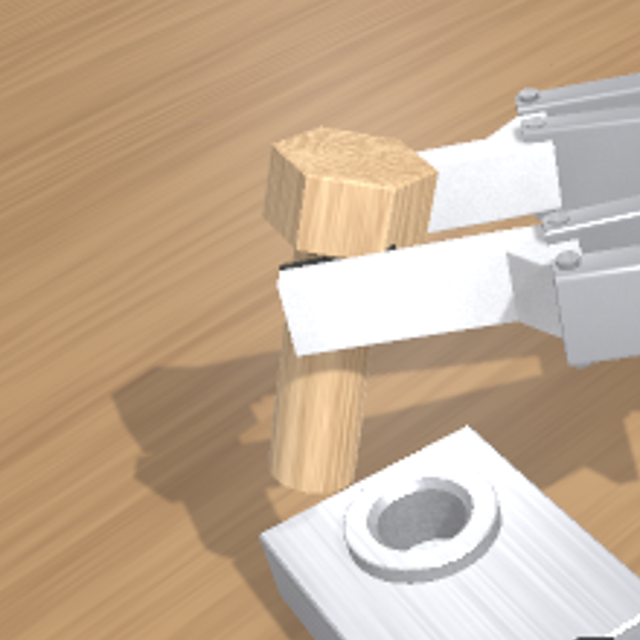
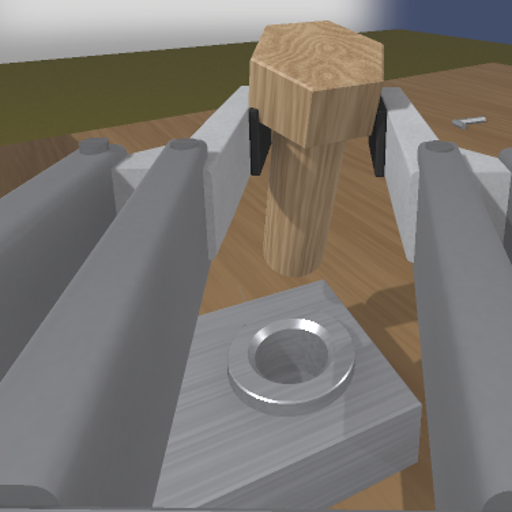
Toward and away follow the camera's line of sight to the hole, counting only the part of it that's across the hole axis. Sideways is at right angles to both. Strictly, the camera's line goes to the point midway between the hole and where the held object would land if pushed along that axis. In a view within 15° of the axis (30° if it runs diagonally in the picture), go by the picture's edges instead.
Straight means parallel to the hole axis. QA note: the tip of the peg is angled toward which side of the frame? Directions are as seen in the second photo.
Left

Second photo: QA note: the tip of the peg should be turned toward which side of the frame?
Right

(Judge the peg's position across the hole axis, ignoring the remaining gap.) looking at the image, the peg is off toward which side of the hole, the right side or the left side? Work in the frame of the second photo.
the right side

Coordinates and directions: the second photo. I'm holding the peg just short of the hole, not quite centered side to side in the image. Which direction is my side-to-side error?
Rightward.

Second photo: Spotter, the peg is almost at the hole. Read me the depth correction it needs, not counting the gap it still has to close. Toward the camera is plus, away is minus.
+21 mm

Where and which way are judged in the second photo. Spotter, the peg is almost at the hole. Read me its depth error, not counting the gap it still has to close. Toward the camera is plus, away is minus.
-21 mm

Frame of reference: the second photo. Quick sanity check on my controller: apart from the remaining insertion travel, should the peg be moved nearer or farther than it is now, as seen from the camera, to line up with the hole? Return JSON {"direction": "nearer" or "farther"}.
{"direction": "nearer"}

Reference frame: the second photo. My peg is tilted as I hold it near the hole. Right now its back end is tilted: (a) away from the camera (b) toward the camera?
b

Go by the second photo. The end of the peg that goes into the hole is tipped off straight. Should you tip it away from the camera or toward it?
toward
